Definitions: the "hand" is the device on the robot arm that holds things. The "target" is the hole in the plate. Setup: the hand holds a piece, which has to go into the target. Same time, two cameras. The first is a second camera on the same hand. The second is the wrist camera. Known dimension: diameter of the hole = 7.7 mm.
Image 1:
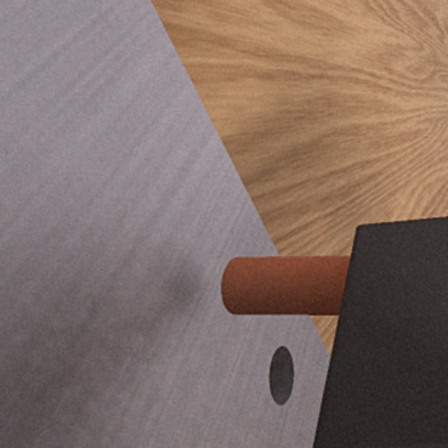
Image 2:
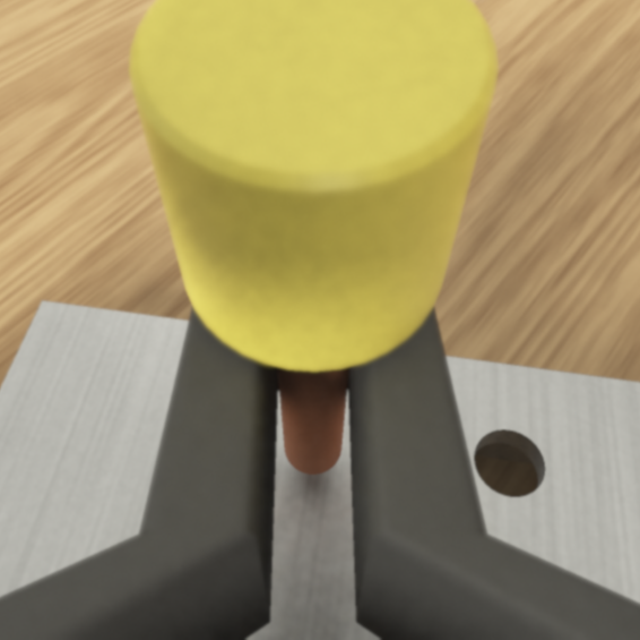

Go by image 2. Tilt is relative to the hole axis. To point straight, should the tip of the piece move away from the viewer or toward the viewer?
toward

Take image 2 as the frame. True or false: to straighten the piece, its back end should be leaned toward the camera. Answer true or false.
false

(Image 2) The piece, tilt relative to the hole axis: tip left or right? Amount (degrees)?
2 deg left

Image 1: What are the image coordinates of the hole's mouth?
(282, 375)

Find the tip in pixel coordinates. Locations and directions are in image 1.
(237, 285)

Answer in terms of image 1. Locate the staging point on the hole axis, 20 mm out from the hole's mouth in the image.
(428, 365)

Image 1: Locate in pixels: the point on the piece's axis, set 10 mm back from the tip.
(326, 285)

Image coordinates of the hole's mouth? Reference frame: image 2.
(509, 462)

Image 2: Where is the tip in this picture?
(313, 445)

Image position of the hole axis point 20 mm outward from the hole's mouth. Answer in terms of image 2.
(554, 368)

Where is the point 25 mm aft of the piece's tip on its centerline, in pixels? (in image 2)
(313, 335)

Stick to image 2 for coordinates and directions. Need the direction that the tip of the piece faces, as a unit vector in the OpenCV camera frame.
[0.00, 0.58, 0.82]

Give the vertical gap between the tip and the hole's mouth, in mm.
3.6

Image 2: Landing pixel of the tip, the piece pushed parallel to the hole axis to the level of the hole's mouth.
(313, 459)

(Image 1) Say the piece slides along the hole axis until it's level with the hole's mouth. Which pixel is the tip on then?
(205, 288)

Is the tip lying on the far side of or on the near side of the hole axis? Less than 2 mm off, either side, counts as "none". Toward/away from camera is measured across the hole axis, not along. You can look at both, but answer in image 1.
near side

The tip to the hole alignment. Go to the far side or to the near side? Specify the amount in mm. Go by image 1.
18.5 mm to the far side
